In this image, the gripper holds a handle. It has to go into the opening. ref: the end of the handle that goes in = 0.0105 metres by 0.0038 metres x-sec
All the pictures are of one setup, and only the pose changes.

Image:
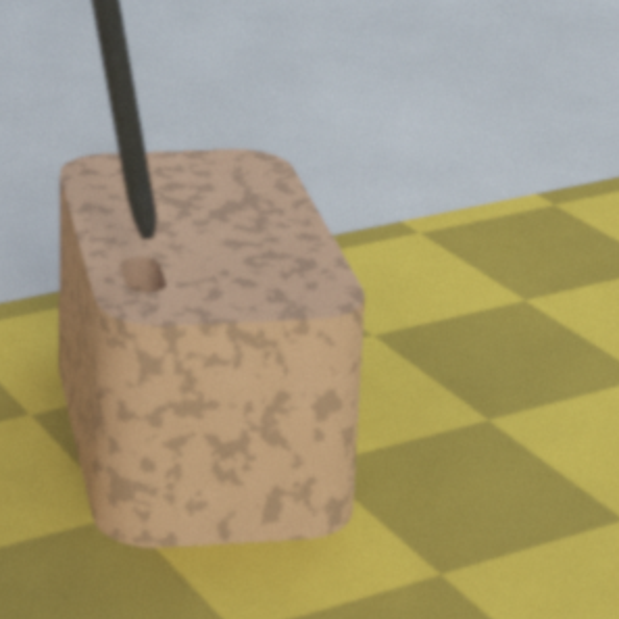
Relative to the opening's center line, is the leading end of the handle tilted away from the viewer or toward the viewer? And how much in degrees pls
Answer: away, 9°
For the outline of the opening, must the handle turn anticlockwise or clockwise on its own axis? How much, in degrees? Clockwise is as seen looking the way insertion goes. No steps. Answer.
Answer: 0°
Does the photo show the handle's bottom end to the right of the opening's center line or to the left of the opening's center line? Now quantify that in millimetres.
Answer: right, 0.3 mm
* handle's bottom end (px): (145, 229)

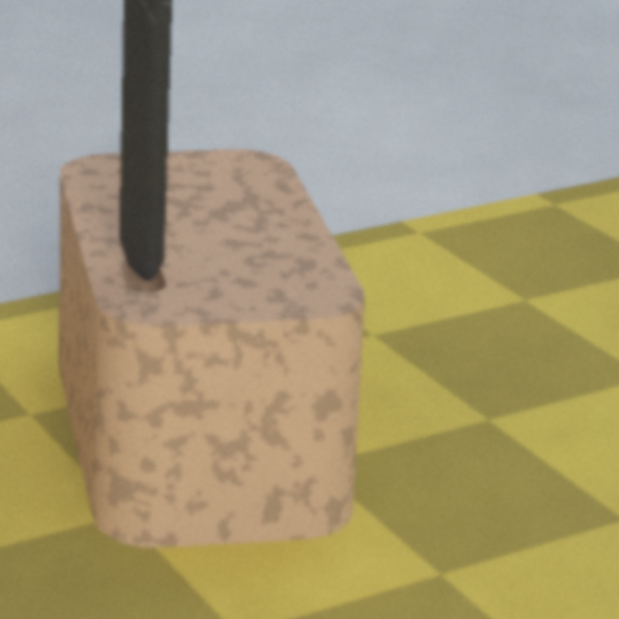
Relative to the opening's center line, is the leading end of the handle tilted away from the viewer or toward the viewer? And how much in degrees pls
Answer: away, 9°
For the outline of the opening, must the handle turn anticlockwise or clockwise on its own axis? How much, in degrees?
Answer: clockwise, 22°
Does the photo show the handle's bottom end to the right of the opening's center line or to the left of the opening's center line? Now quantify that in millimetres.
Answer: left, 0.3 mm
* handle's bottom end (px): (140, 270)

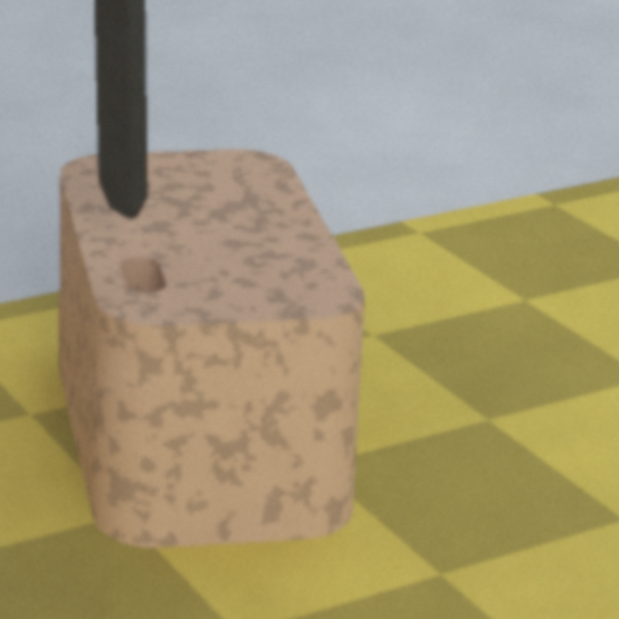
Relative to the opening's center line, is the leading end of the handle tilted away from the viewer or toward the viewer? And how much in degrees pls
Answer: away, 6°
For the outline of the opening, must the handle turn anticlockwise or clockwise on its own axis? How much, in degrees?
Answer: clockwise, 29°
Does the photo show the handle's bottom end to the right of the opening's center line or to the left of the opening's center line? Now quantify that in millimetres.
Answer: left, 3.3 mm
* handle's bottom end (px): (123, 210)

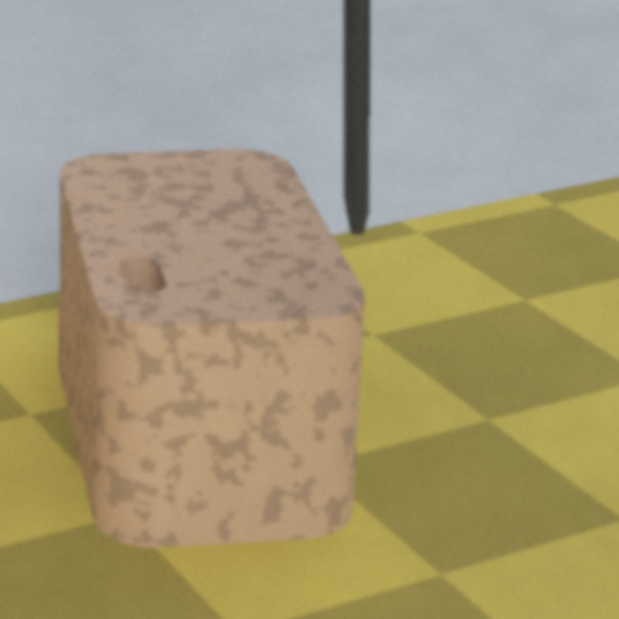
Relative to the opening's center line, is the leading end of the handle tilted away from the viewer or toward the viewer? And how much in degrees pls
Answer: toward, 2°
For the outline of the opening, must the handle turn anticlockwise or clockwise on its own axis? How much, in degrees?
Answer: anticlockwise, 10°
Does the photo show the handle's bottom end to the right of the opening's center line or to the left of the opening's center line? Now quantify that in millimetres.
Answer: right, 32.9 mm
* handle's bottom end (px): (356, 227)

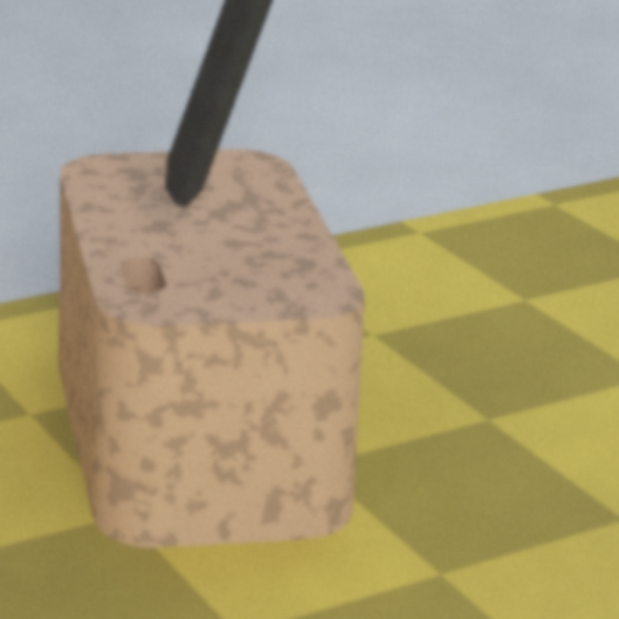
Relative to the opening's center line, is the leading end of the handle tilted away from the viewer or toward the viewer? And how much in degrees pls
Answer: away, 2°
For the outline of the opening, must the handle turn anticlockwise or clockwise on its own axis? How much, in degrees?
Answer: clockwise, 12°
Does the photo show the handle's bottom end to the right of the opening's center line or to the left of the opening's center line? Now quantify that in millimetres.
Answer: right, 4.9 mm
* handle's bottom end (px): (176, 197)

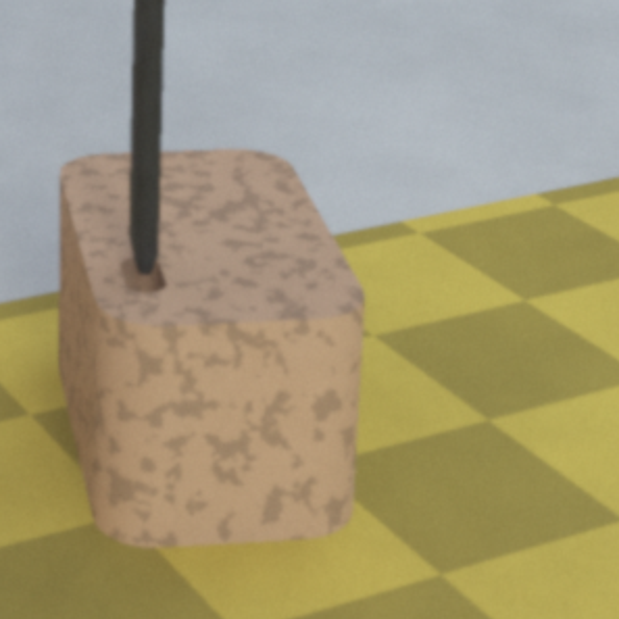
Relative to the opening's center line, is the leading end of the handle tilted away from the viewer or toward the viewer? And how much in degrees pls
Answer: 0°
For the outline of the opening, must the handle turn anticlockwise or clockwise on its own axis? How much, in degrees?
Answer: 0°
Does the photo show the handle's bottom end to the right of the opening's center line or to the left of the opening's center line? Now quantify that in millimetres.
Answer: 0.0 mm
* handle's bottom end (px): (143, 266)

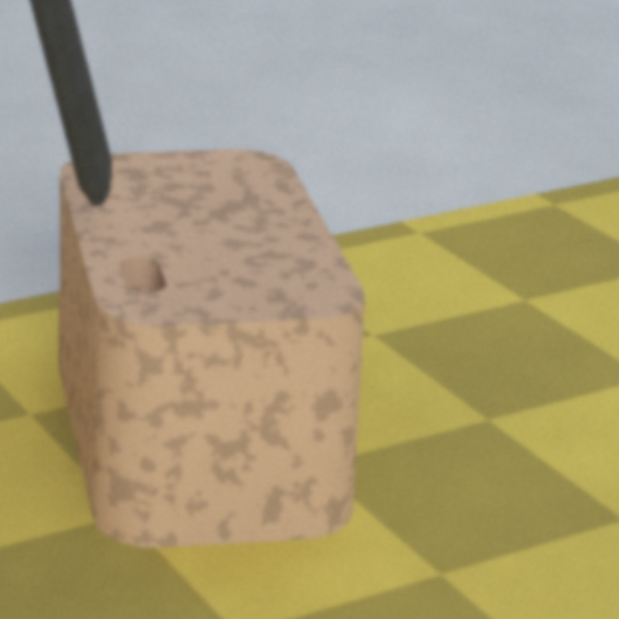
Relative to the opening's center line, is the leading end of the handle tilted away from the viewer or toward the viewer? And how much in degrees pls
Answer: away, 4°
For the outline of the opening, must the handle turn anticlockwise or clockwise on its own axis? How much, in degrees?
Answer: anticlockwise, 21°
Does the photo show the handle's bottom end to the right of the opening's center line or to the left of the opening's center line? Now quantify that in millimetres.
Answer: left, 6.6 mm
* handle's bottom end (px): (101, 196)

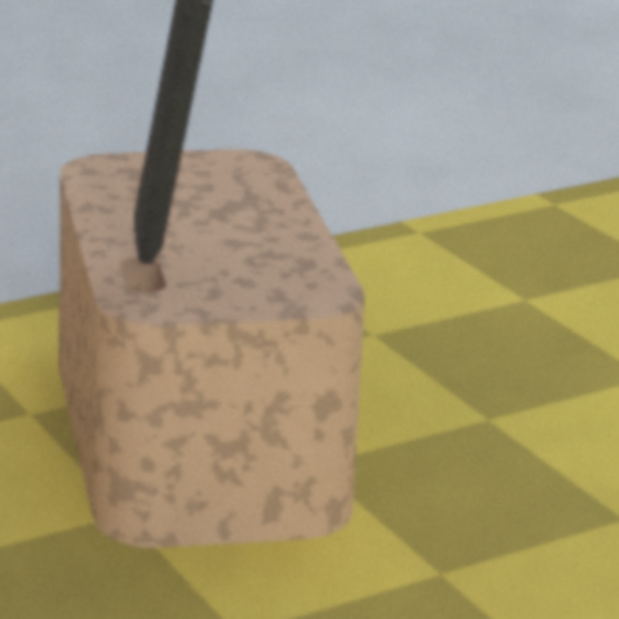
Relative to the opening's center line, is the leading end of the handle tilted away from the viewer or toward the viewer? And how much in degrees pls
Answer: away, 12°
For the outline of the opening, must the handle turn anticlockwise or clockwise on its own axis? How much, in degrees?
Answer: clockwise, 1°
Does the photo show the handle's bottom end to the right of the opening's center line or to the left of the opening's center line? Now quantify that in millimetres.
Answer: 0.0 mm
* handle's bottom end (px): (143, 252)
